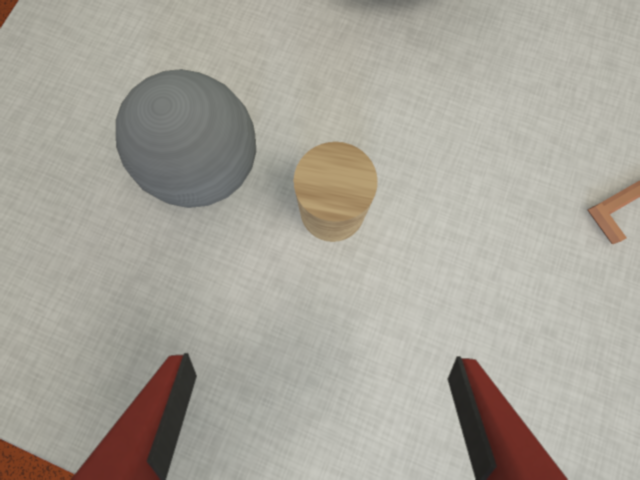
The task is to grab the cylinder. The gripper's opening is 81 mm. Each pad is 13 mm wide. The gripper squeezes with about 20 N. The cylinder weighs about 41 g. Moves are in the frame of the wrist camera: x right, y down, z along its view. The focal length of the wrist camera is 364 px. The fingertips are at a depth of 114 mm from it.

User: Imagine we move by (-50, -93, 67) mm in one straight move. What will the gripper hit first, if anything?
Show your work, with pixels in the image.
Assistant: Path of the gripper's tip: (321, 365) to (219, 131)
Height above the table: 101 mm to 54 mm
After 103 mm, a finger hits the ball at (148, 170).
Answer: The ball

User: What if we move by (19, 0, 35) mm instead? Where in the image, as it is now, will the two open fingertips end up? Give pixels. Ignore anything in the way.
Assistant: (270, 335) and (467, 338)
